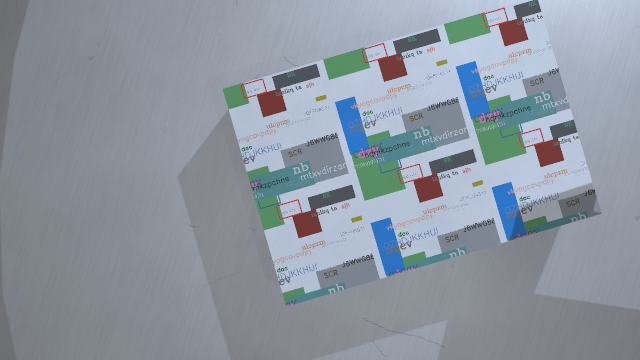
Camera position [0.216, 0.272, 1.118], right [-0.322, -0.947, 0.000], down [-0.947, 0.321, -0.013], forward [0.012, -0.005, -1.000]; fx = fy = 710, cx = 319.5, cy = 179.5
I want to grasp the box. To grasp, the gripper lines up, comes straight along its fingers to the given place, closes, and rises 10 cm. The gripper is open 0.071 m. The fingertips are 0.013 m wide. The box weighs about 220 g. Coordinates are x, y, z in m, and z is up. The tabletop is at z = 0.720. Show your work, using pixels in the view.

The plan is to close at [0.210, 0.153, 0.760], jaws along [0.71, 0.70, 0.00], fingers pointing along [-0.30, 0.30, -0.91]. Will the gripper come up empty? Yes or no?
Open fingertips: [482, 91] and [608, 155]
Their height above the table: 0.040 m
Way in: a finger hits the box at [496, 68].
Answer: Yes
